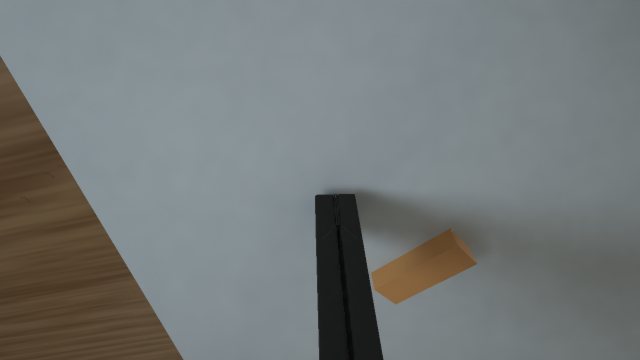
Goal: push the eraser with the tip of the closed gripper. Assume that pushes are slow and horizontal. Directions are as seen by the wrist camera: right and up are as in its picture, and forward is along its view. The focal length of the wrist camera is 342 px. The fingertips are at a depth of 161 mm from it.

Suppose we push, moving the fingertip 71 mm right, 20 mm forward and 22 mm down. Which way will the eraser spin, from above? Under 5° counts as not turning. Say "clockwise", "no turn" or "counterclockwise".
clockwise
